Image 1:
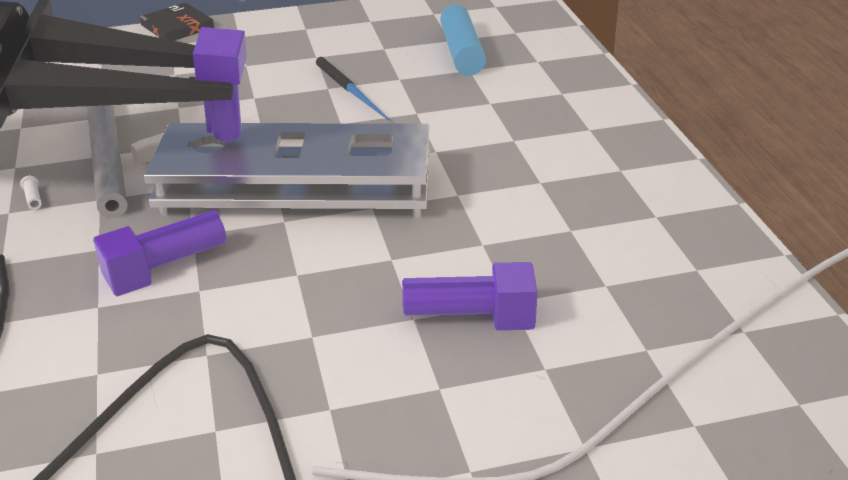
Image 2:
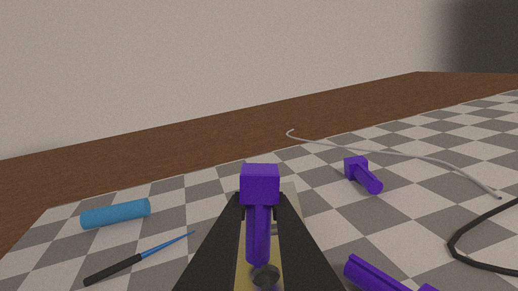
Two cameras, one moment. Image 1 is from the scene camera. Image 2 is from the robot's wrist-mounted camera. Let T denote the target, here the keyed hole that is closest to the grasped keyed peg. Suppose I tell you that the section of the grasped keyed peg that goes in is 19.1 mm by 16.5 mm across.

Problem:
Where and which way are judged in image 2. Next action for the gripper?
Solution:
Tilt the grasped keyed peg's top 11.1 deg to the left and 4.1 deg nearer to the camera, pivoting on its lower end. Move the grasped keyed peg 3.1 mm to the right and 10.7 mm nearer to the camera. Then guide it straight in.

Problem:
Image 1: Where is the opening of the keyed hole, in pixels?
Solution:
(208, 144)

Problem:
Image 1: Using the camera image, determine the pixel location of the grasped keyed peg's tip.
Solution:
(227, 132)

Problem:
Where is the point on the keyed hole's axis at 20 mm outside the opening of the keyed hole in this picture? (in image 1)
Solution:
(203, 112)

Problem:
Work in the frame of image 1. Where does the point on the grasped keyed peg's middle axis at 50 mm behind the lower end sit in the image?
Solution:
(220, 60)

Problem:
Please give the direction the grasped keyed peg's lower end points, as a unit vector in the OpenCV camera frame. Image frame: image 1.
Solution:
[-0.07, 0.69, 0.72]

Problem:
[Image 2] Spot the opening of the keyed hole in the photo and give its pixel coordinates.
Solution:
(265, 275)

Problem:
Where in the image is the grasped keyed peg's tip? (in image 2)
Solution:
(257, 258)

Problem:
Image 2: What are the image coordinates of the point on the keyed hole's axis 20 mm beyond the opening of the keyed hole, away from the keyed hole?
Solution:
(260, 249)

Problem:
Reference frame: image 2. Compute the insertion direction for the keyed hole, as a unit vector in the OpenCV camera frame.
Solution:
[0.16, 0.93, 0.32]

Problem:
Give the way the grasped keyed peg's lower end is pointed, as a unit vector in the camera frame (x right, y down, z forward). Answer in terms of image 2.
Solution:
[-0.02, 0.97, 0.23]

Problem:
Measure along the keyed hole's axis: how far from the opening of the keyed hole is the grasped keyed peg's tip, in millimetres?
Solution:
4.9 mm

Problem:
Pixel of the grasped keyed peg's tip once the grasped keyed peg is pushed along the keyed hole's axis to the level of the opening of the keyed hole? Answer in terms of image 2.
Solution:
(258, 264)

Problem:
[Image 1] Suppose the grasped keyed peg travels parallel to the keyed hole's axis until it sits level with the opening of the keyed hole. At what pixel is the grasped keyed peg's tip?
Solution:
(228, 140)
